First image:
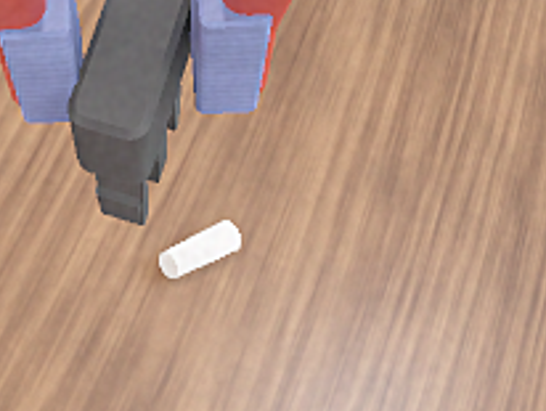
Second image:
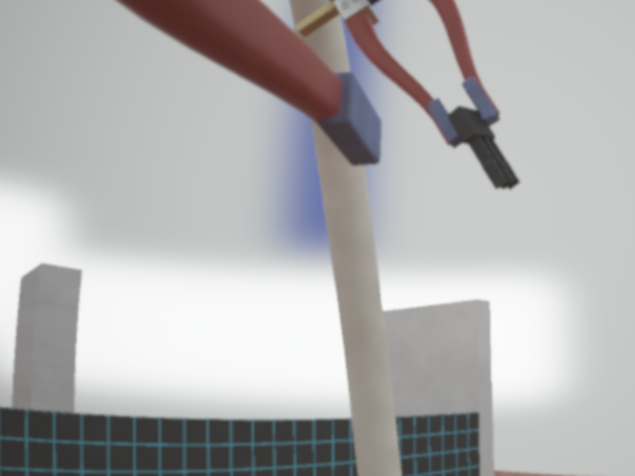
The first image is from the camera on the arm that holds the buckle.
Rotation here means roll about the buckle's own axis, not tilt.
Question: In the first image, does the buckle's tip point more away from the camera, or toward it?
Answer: Away

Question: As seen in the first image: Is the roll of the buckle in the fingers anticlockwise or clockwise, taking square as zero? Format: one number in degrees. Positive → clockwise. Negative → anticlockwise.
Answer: 21

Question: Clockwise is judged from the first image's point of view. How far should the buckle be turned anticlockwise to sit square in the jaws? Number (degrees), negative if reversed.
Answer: 21

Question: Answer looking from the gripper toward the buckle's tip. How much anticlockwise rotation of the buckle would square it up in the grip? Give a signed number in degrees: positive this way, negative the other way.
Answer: 21

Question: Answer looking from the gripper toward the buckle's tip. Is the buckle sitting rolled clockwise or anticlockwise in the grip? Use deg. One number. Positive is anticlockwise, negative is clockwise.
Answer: -21
